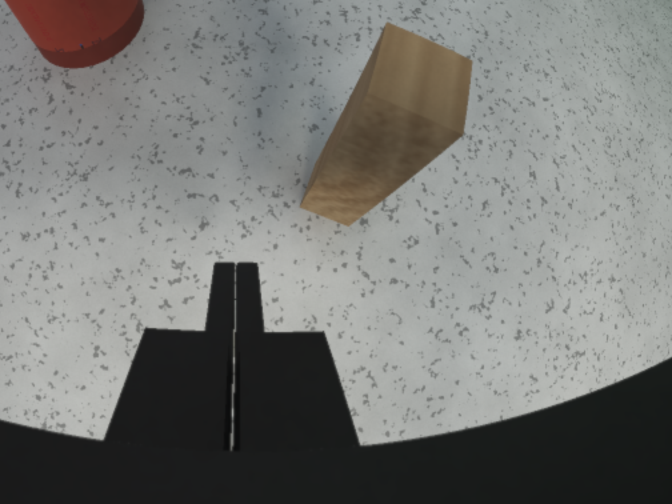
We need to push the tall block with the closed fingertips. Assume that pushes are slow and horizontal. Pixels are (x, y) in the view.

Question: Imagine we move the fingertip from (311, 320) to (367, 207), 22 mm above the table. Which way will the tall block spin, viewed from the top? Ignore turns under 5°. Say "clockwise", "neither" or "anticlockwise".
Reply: anticlockwise

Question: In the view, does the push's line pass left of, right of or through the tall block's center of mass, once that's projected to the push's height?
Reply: Right of it

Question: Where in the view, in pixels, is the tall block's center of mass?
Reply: (364, 154)

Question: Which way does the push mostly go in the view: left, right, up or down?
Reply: up
